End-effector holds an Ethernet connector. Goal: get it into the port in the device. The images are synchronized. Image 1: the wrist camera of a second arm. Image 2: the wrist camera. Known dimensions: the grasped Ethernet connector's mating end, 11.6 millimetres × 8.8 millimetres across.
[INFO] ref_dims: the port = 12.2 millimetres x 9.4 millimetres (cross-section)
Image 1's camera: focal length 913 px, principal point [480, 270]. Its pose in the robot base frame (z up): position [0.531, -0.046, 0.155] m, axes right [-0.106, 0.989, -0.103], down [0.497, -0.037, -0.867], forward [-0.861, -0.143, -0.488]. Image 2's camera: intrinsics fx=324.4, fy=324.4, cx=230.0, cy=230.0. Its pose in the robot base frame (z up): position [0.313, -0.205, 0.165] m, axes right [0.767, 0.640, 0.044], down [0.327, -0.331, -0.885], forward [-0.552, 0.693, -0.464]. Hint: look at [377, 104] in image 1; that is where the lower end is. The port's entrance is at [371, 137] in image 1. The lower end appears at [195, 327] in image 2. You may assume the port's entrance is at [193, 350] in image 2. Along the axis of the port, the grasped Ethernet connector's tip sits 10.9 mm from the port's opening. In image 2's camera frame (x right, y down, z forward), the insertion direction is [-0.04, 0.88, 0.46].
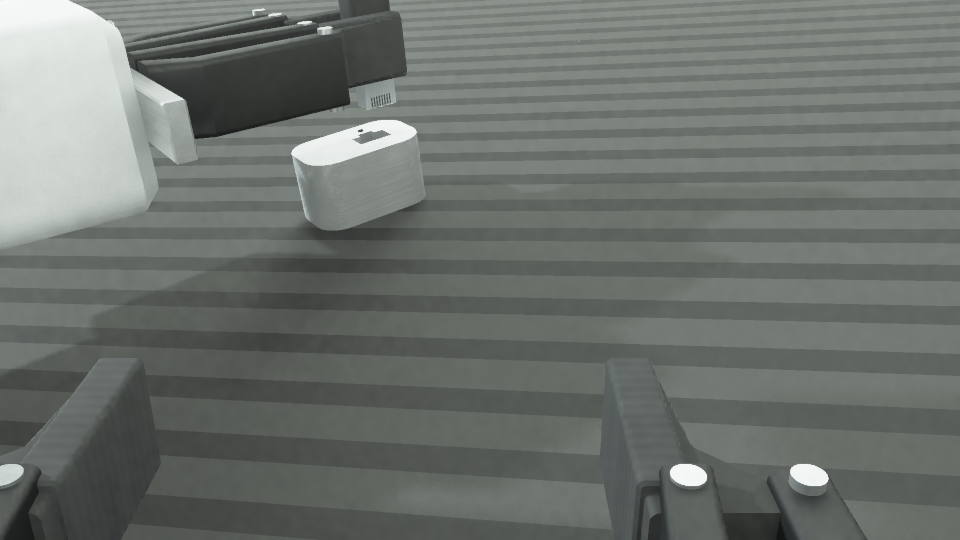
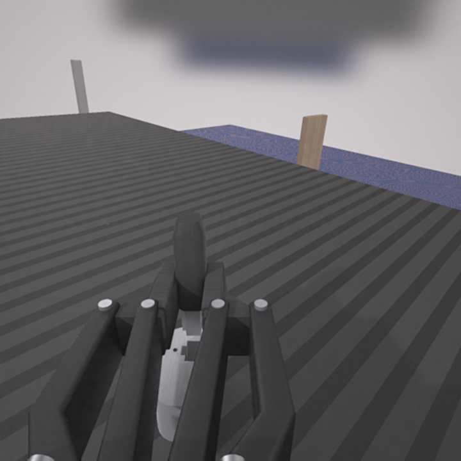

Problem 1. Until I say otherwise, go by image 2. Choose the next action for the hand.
Tilt the Ethernet connector's tail end 2° right and 4° closer to the camera, pivoting on its lower end. Move the Ethernet connector 0.9 mm left and 3.9 mm closer to the camera. Then guide it straight in.
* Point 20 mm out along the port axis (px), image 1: [362, 82]
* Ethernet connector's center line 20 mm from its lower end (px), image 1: [369, 47]
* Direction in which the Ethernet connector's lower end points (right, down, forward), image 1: [0.08, 0.90, 0.43]
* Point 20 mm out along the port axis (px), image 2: [193, 318]
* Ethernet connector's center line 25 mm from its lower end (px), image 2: [192, 282]
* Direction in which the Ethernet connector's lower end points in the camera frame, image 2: [0.00, 0.91, 0.41]
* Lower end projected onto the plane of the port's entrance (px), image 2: [195, 344]
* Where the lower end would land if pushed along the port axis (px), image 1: [382, 134]

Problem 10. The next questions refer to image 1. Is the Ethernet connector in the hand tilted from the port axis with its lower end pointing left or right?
Left

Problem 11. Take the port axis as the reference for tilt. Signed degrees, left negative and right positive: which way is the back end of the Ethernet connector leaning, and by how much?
+2°

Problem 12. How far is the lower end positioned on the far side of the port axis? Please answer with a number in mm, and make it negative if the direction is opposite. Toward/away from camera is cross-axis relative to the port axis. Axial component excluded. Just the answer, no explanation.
+1.3
